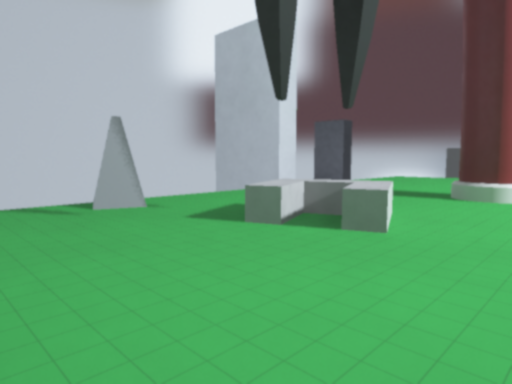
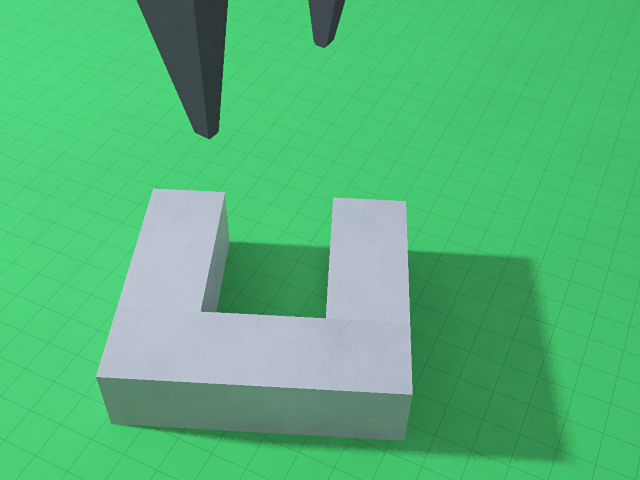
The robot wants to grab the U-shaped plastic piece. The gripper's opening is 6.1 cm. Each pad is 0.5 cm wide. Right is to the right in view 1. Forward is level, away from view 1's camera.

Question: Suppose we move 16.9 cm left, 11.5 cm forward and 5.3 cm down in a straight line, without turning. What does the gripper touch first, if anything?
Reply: The pyramid
